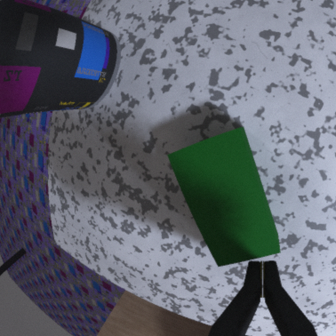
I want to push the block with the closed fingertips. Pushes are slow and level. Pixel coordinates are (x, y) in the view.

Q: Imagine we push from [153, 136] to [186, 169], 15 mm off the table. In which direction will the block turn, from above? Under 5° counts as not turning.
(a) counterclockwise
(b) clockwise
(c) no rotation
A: c
